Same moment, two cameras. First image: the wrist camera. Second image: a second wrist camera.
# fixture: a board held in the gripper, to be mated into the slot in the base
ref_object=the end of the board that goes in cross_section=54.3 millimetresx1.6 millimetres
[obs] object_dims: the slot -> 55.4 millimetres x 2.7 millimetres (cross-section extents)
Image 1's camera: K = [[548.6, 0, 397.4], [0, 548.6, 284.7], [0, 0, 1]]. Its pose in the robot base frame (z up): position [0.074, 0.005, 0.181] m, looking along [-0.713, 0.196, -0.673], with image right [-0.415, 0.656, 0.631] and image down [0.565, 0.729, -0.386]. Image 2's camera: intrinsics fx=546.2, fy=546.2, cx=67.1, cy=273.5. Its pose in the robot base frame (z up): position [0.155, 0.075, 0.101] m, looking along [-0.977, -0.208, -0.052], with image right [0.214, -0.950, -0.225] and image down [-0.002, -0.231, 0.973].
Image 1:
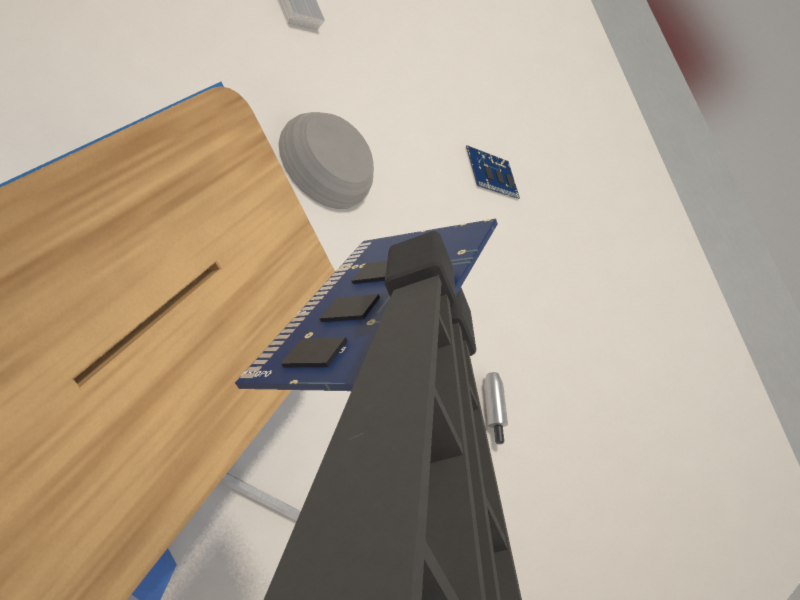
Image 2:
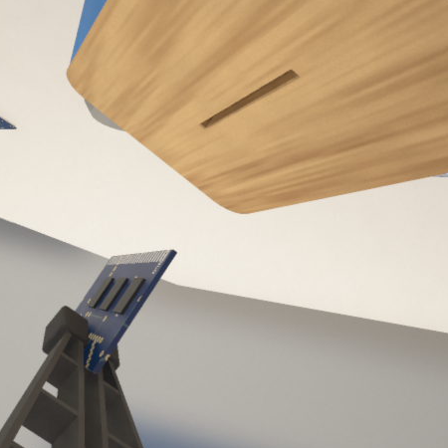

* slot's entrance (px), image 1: [156, 317]
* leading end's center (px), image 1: [309, 303]
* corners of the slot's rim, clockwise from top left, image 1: [74, 379], [216, 262], [220, 269], [80, 387]
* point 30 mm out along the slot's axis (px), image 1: [224, 310]
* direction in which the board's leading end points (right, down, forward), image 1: [-0.83, 0.09, 0.55]
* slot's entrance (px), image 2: [241, 104]
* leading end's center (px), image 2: [139, 254]
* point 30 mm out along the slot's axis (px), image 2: [191, 178]
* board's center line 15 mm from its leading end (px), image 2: [113, 294]
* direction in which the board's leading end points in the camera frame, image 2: [0.56, -0.82, 0.12]
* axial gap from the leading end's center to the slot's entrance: 59.9 mm
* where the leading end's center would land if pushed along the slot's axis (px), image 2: [240, 103]
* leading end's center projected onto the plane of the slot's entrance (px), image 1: [157, 318]
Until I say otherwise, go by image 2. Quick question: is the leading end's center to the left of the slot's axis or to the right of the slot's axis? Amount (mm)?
0.3 mm left
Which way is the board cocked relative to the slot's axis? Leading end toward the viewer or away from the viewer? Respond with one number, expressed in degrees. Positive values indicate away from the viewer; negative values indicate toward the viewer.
0
